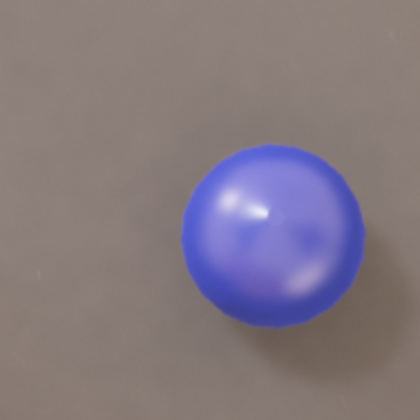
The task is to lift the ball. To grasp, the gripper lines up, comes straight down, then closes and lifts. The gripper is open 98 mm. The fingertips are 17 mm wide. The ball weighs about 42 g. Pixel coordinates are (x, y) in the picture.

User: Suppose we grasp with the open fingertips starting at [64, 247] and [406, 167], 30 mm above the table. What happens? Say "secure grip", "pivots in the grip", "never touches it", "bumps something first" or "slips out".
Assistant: secure grip
